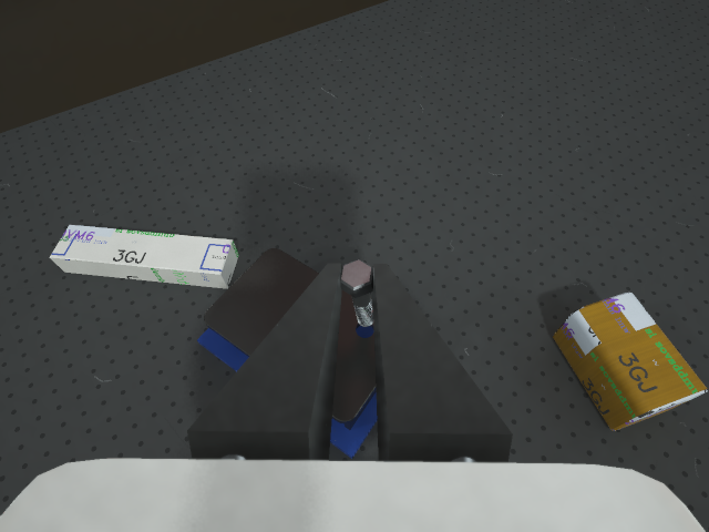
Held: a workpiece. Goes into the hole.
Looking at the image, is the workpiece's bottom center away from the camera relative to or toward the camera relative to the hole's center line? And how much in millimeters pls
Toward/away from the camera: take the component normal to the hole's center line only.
0.0 mm

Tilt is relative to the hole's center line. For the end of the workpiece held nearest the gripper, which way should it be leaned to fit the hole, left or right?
right

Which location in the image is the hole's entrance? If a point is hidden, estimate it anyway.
(364, 329)

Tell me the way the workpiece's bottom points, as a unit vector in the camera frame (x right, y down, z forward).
[0.12, 0.55, 0.83]

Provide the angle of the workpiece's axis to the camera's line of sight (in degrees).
27.0°

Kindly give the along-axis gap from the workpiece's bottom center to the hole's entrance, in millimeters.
10.7 mm

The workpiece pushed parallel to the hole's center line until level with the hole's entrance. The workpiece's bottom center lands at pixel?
(365, 329)

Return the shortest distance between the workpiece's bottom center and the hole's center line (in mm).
0.4 mm
